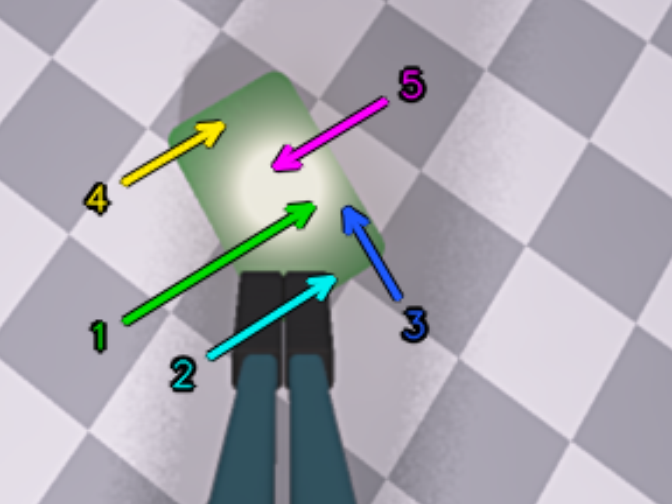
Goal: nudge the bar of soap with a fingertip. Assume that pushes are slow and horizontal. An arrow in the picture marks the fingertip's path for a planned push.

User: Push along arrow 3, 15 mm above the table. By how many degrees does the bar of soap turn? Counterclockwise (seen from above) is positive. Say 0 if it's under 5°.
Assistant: 13
